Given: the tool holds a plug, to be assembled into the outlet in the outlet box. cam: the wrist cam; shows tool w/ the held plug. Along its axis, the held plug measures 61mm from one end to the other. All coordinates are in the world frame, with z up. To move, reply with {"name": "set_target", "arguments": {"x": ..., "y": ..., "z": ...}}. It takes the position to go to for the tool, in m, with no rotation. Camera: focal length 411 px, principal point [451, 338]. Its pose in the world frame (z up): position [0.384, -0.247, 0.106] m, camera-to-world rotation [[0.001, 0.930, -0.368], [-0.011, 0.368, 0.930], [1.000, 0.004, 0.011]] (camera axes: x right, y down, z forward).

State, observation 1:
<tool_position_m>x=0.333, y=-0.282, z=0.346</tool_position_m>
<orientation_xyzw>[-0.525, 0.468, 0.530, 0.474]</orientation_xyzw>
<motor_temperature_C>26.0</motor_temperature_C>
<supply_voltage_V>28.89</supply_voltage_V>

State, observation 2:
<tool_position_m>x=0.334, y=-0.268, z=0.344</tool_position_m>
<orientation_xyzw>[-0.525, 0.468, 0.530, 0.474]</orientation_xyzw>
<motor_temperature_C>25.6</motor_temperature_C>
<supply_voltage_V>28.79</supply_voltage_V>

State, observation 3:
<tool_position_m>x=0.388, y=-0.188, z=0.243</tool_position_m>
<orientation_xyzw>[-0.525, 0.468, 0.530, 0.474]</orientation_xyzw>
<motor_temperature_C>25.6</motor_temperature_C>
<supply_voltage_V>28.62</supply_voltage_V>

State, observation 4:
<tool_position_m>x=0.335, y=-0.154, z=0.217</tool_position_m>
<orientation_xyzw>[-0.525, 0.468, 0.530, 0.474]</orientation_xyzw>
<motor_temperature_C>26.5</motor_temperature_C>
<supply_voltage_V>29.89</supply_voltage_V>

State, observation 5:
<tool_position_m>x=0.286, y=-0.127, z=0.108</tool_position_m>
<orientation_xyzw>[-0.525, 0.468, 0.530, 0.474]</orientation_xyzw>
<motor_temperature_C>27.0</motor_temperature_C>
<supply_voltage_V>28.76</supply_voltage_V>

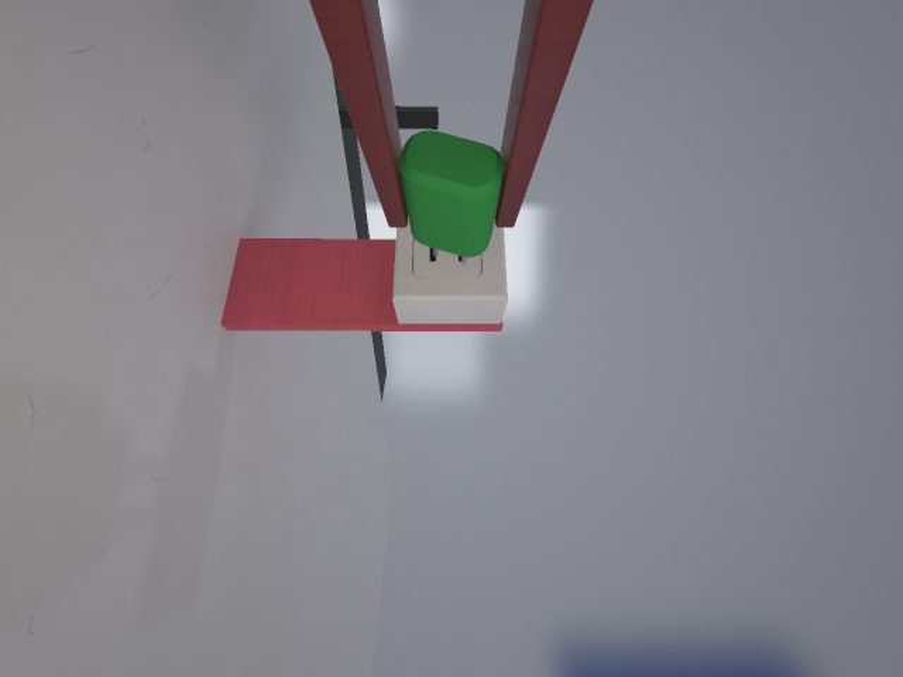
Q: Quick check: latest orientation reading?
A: [-0.525, 0.468, 0.530, 0.474]

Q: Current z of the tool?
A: 0.108
